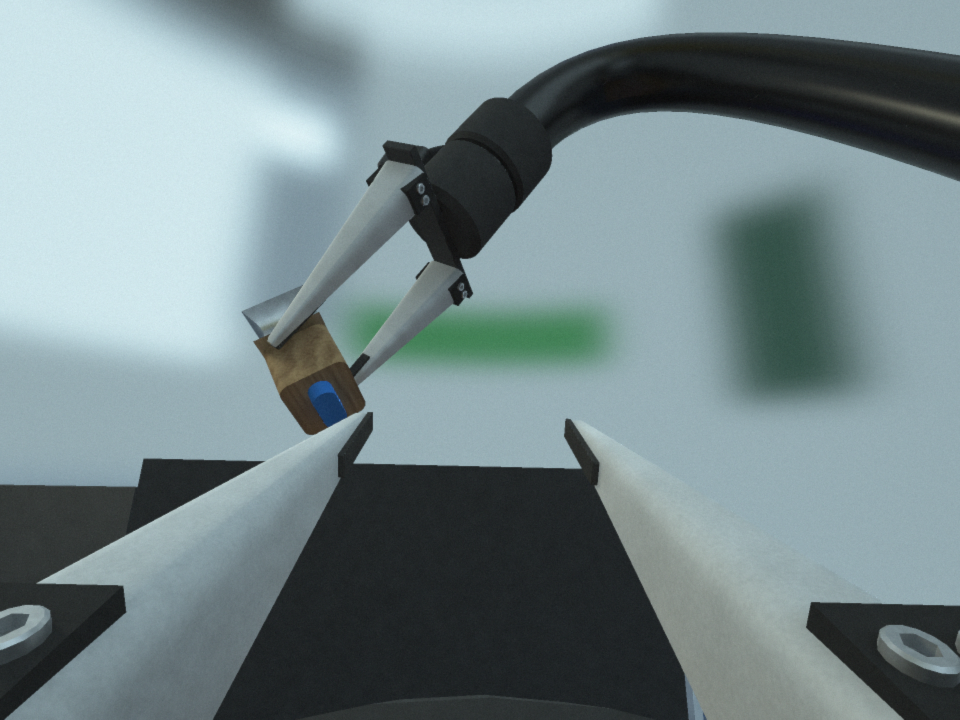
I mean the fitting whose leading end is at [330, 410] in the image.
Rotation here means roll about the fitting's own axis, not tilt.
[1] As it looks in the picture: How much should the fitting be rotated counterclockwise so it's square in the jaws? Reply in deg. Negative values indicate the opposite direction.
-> 10

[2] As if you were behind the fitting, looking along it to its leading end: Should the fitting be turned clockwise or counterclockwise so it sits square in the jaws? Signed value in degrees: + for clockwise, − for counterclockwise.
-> 10

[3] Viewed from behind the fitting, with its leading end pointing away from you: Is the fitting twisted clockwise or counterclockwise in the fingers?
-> Counterclockwise

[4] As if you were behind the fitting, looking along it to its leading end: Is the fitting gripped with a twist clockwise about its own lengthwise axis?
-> No
